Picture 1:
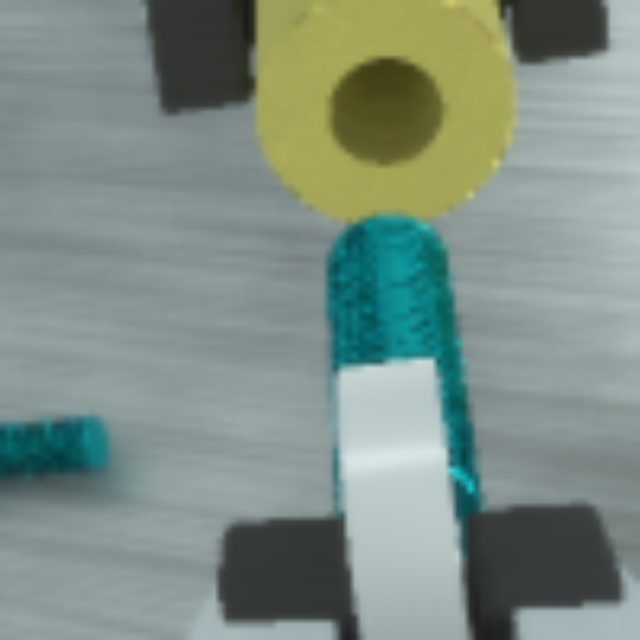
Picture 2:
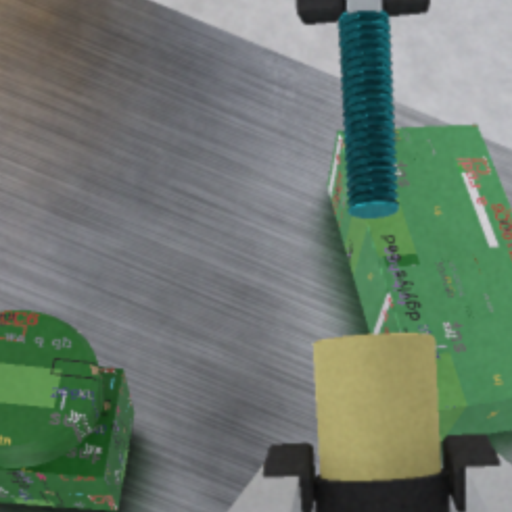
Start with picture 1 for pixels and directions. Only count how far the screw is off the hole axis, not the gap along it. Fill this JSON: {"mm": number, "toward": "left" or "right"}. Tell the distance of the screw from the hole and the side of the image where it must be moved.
{"mm": 1, "toward": "right"}

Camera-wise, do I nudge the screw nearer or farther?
nearer
